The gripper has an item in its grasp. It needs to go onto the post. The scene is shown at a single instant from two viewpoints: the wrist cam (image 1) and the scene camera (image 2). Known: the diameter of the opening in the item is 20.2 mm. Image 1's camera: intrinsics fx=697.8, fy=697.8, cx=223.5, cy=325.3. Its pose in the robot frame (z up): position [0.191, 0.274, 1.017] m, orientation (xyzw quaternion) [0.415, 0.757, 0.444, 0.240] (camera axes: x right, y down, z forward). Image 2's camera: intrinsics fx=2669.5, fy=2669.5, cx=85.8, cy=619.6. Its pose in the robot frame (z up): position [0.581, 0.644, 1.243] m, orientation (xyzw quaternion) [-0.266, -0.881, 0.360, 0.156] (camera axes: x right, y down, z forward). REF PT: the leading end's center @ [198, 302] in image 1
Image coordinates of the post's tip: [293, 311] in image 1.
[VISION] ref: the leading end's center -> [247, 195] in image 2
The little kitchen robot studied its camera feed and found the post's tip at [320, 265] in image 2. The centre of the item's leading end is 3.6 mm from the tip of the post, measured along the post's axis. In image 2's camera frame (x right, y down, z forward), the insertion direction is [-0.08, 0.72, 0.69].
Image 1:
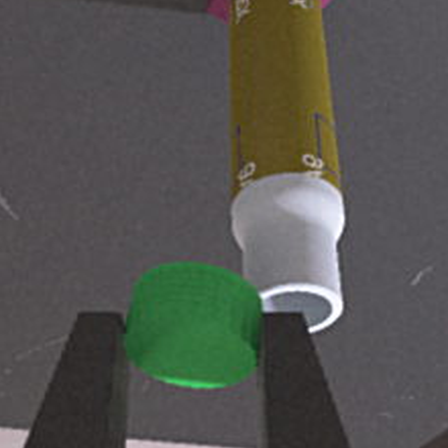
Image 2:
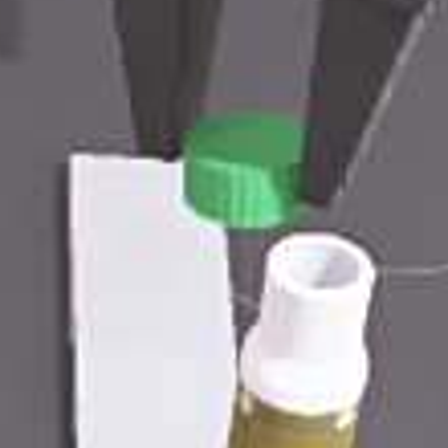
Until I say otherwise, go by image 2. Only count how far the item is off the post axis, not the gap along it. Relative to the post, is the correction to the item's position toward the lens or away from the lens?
Toward the lens
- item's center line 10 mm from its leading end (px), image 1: [190, 347]
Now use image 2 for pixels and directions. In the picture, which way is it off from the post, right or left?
left
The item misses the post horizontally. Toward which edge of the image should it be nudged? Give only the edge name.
right
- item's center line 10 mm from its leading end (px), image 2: [247, 148]
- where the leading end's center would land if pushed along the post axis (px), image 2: [244, 210]
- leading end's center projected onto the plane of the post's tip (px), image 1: [198, 285]
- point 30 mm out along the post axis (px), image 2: [344, 131]
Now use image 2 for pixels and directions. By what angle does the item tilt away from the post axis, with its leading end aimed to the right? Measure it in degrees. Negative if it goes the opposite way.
7
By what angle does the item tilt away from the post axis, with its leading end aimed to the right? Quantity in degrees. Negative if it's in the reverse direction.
7
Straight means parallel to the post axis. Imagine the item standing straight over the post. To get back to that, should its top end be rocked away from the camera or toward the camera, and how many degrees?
Toward the camera, 5 degrees.
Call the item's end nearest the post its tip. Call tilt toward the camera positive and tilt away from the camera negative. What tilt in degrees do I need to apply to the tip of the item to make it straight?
-5°
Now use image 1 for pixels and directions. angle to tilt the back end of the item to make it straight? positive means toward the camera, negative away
-3°
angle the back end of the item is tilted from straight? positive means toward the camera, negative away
+3°
